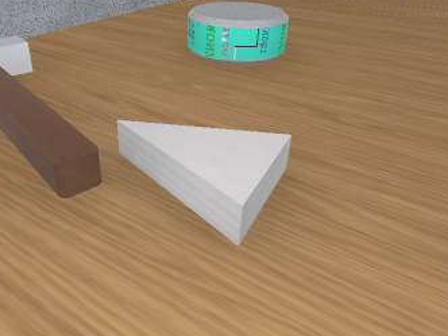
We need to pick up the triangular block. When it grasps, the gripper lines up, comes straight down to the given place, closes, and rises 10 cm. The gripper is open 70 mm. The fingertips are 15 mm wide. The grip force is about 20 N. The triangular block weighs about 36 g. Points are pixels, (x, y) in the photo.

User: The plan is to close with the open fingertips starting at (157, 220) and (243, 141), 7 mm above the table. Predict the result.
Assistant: It's held firmly, and lifts cleanly.
